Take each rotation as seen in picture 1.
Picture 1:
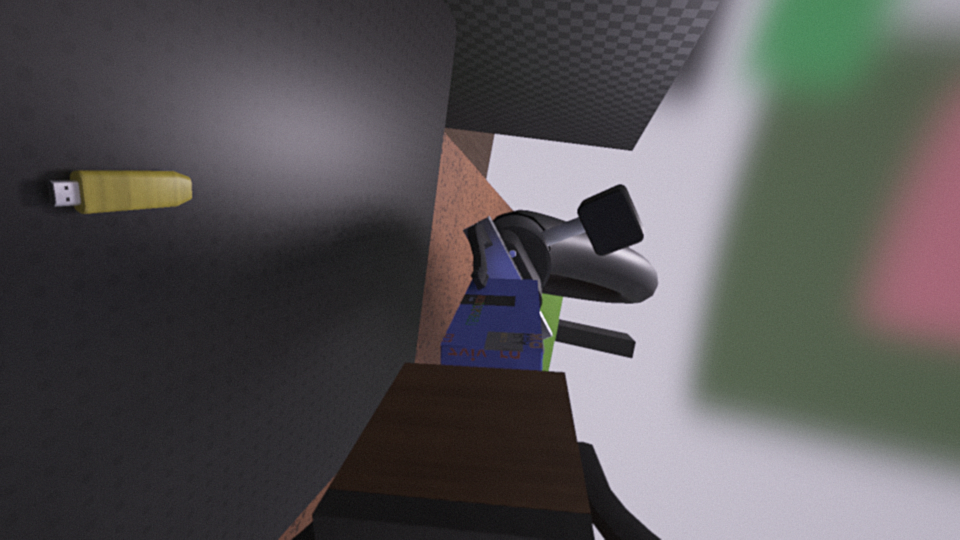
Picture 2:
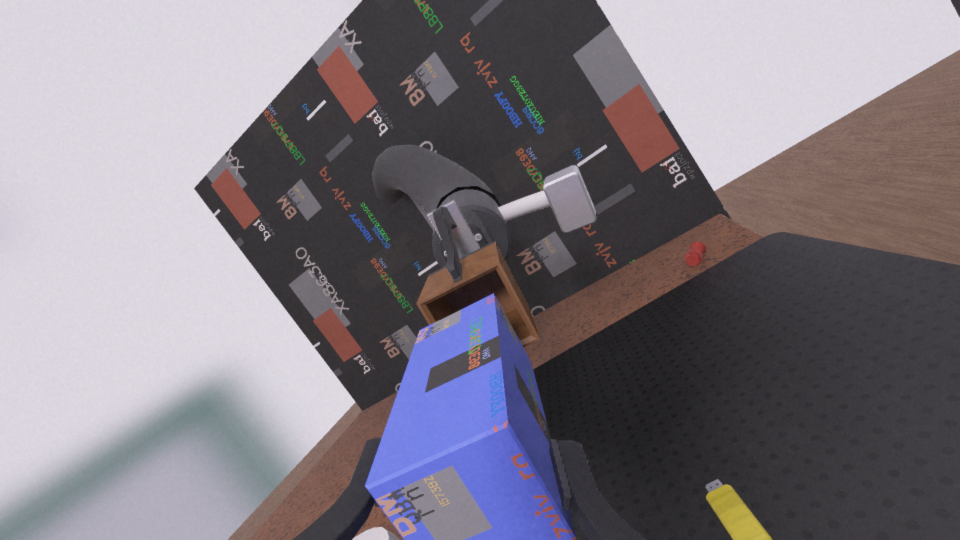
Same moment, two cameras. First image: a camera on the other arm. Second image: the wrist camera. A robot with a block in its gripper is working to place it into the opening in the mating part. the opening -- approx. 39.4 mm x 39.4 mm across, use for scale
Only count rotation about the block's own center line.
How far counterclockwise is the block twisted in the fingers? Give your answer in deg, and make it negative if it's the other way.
-29
